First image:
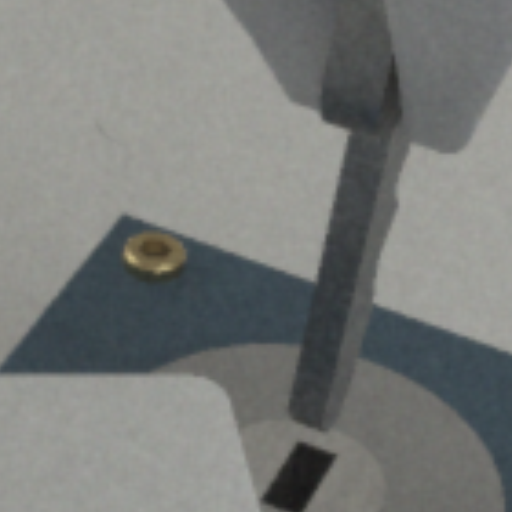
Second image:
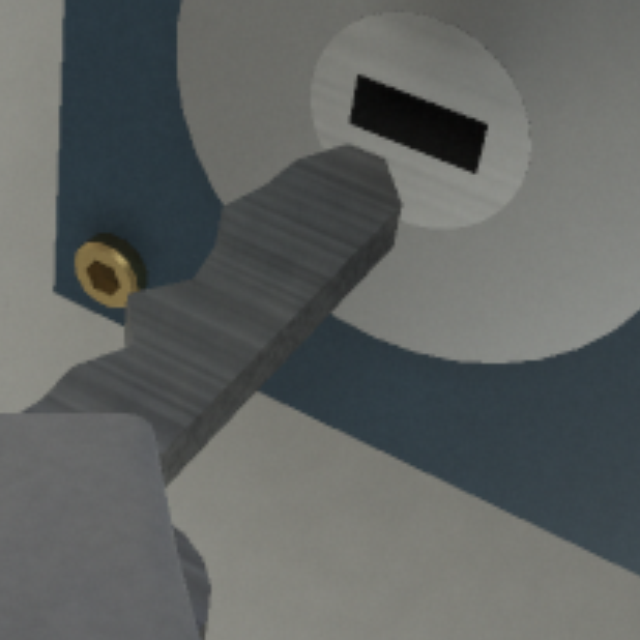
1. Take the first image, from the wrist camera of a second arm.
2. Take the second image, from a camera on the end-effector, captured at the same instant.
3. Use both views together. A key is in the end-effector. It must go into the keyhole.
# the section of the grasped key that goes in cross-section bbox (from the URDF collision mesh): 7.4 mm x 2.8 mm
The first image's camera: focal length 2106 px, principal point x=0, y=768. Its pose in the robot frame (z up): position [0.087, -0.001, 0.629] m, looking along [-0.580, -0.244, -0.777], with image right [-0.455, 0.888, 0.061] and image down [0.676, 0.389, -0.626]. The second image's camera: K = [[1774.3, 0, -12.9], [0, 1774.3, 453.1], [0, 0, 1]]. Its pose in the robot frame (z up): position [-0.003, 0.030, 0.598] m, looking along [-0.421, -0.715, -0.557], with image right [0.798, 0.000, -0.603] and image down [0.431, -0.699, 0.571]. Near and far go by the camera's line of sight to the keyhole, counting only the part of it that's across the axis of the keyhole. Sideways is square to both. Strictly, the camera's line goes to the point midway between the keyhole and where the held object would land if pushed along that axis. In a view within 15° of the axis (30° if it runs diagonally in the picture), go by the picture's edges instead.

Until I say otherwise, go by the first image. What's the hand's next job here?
It's lined up and straight, so push it straight in.
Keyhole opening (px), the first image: x=299, y=478
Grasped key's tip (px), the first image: x=315, y=419
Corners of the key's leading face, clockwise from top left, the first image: x=304, y=404, x=338, y=417, x=327, y=434, x=293, y=421
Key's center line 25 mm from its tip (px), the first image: x=383, y=132
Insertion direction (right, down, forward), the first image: [-0.06, 0.63, 0.78]
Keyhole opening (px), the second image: x=417, y=123
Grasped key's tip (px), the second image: x=362, y=172
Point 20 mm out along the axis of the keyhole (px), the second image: x=228, y=311
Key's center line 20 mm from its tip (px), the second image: x=159, y=373
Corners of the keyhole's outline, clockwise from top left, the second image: x=358, y=73, x=489, y=123, x=476, y=174, x=349, y=123
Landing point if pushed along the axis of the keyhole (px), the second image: x=415, y=119
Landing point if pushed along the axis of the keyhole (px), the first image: x=301, y=478
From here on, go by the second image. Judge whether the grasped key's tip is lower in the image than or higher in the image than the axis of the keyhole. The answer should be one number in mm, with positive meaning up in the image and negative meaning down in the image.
0.2
